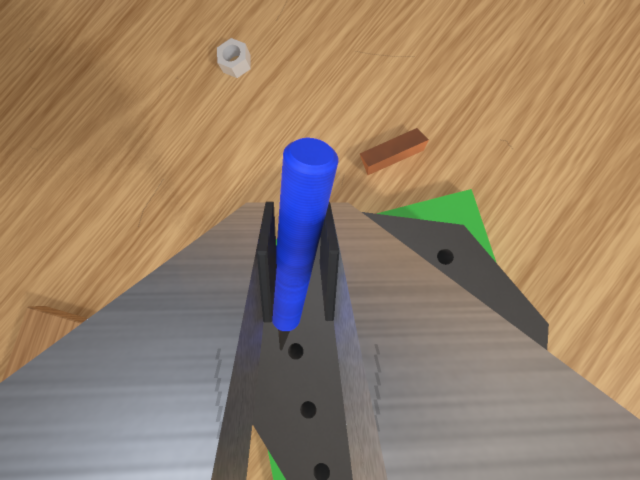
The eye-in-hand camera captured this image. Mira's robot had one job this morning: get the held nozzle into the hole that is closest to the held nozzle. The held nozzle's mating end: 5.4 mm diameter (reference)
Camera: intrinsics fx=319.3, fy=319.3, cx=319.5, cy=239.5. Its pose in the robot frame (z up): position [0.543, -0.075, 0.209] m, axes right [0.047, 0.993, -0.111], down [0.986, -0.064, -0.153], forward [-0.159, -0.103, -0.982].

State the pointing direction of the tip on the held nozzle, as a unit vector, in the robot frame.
[0.46, -0.27, -0.85]
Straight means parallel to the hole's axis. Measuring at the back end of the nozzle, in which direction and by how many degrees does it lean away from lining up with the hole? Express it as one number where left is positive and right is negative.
-14°
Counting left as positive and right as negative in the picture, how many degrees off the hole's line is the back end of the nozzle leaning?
-14°
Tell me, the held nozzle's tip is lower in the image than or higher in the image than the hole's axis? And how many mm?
4.7 mm higher
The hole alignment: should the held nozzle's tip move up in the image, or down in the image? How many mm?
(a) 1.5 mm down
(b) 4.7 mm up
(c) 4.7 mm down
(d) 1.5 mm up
c
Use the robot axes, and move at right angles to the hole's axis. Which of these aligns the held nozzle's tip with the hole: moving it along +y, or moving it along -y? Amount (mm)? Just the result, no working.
1.5 mm +y
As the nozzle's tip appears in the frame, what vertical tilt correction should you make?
Tip tilted up
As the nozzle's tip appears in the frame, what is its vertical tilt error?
Tip tilted down
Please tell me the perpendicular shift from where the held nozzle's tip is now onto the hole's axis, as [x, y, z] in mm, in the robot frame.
[4.8, 1.5, 0.0]
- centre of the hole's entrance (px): (295, 351)
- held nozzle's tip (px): (281, 349)
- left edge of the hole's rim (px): (287, 351)
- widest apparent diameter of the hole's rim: 17 px
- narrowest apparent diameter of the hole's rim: 16 px
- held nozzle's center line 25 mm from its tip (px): (285, 323)
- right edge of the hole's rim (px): (303, 351)
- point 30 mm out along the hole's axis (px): (280, 367)
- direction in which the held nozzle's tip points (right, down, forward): [-0.15, 0.60, 0.78]
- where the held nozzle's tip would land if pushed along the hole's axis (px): (292, 340)
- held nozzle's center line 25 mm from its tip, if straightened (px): (262, 363)
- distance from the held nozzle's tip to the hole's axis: 5.0 mm
